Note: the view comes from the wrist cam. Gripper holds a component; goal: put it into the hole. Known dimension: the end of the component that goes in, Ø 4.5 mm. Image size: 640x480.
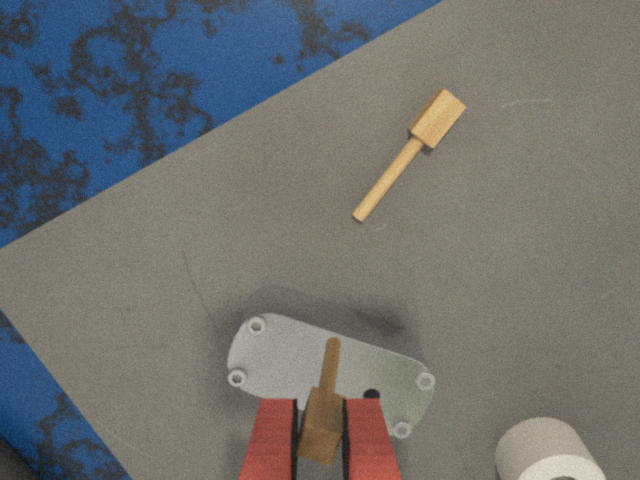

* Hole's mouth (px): (371, 396)
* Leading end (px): (333, 343)
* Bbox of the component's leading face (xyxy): [326, 336, 340, 350]
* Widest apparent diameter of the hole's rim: 17 px
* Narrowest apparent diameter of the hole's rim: 15 px
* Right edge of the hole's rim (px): (380, 395)
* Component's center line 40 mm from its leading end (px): (321, 421)
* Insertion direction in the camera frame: [0.00, -0.31, 0.95]
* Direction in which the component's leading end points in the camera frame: [0.09, -0.31, 0.95]
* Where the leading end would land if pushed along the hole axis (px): (333, 329)

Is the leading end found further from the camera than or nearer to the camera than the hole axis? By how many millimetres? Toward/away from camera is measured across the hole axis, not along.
Nearer, 26.5 mm

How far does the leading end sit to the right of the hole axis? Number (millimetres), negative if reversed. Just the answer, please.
-10.5

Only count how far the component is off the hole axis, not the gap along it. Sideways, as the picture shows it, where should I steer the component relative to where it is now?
Further right

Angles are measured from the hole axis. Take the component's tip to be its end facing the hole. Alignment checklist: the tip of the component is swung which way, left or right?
right

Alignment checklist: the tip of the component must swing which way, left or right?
left
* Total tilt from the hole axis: 5°
